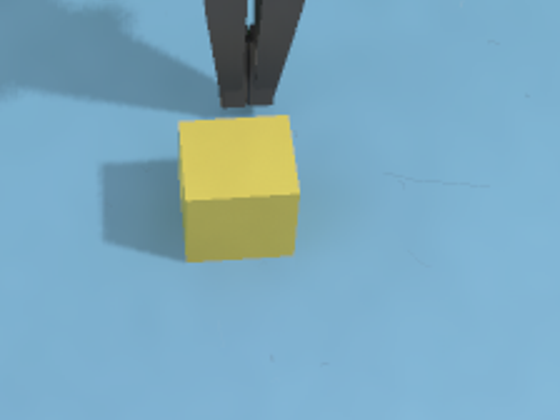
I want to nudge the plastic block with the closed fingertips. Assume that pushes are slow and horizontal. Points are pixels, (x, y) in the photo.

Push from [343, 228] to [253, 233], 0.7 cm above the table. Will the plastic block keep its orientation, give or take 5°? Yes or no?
No
